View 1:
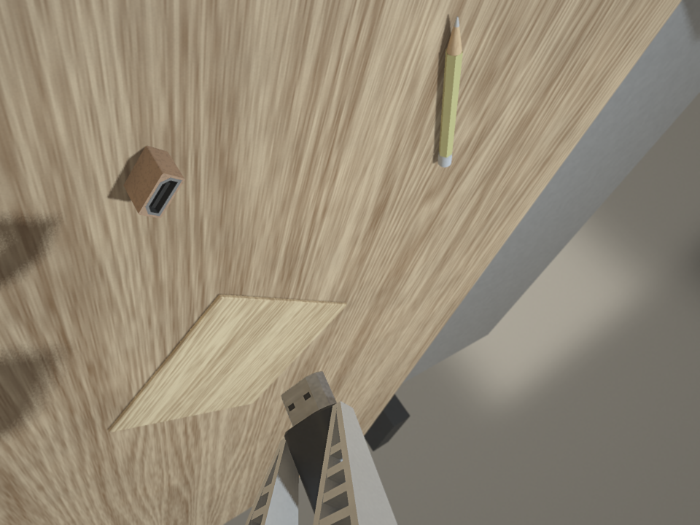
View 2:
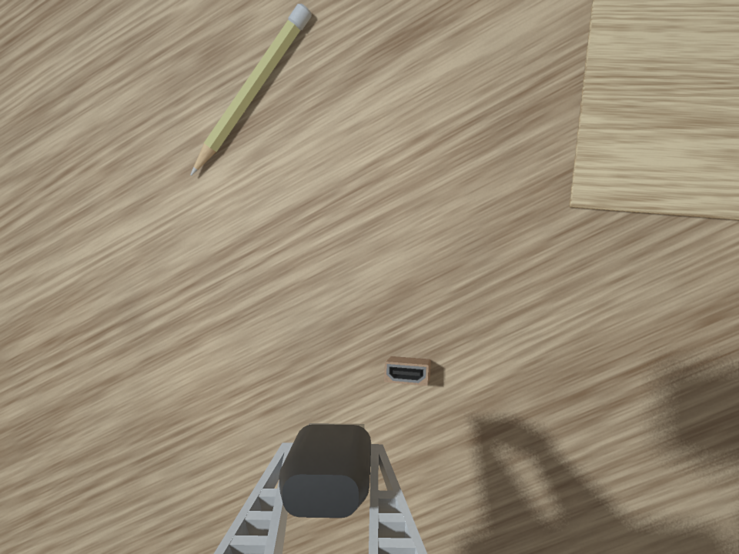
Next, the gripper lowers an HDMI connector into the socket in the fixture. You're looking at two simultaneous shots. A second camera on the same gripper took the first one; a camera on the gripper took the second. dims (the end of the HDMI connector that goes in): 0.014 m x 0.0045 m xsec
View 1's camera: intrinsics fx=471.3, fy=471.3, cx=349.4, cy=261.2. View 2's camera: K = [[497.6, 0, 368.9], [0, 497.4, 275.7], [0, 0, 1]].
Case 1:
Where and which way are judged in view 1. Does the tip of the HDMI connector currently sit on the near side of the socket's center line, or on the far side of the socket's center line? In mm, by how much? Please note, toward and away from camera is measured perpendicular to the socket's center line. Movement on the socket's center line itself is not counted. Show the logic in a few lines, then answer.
View 1: tip at (298, 384), socket at (161, 196)
View 2: tip at (336, 432), socket at (406, 373)
Let g be the gap along the axis, d the offset away from view 1's camera, and s the offset to the right in view 1
s ≈ 6.3 mm
In view 1 it looks 55.4 mm out along the axis: 0.71 g + 0.7 d - 0.02 s = 55.4
In view 2 it looks 21.6 mm out along the axis: 0.22 g - 0.95 d - 0.2 s = 21.6
Solving: g = 83.0 mm, d = -4.8 mm
Final answer: Near side, 4.8 mm
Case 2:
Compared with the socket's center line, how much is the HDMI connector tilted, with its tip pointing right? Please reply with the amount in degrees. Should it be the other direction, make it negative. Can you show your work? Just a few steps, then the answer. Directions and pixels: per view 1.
Tip at (298, 384)
10 mm back along its center line: (314, 421)
If it were straight, that would be at (319, 418)
The difference has a component of 5.9 px left
At about 4.21 px/mm, that's 5.9 / 4.21 = 1.4 mm
Its back end leans asin(1.4 / 10) = 8° that way, so its tip points right
Final answer: 8
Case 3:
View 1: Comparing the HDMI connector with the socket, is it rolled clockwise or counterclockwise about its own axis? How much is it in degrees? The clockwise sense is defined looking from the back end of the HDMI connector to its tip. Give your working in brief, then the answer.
Across its tip, its midline runs from (282, 396) to (316, 371)
Matched to the socket, that would run from (281, 396) to (317, 371)
So it's rolled about 2° counterclockwise
Final answer: Counterclockwise, 2 degrees
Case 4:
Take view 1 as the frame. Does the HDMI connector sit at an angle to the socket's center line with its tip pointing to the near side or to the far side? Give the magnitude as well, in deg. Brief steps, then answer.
If it were straight, the HDMI connector would be seen about 72° from end-on
It's seen about 77° from end-on
Its back end leans 77 - 72 = 5° to the far side, so its tip points to the near side
Final answer: Near side, 5 degrees
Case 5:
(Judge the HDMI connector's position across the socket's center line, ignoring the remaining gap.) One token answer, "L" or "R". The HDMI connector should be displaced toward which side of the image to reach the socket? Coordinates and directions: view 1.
L
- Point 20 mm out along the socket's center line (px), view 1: (185, 237)
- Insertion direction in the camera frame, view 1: [-0.55, -0.71, 0.44]
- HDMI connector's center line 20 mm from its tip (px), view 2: (328, 463)
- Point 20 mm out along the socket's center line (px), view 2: (399, 383)
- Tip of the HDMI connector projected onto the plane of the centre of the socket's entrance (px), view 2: (386, 371)
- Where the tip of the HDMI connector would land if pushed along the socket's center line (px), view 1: (173, 178)
